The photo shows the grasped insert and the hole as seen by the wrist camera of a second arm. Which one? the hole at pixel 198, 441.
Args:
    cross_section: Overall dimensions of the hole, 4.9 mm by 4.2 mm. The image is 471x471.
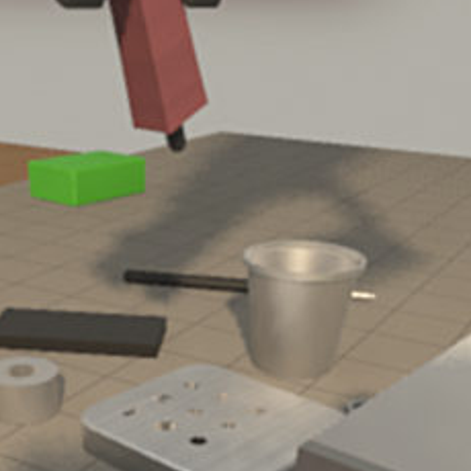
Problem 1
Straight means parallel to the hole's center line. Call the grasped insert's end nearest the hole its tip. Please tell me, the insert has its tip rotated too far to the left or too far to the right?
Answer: Too far to the right.

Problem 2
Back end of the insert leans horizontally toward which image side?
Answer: Left

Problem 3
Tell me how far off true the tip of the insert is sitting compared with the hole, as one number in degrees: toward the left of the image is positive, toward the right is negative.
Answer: -14°

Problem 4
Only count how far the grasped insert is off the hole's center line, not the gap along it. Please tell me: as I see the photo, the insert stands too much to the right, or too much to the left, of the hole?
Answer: Too much to the left

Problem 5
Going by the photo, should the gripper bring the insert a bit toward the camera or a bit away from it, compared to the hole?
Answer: A bit toward the camera, 7.4 mm.

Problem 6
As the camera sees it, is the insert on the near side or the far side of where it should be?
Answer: the far side

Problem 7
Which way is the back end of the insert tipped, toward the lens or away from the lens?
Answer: Toward the lens

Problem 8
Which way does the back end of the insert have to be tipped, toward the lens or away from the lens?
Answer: Away from the lens

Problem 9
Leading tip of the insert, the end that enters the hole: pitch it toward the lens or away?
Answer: Toward the lens
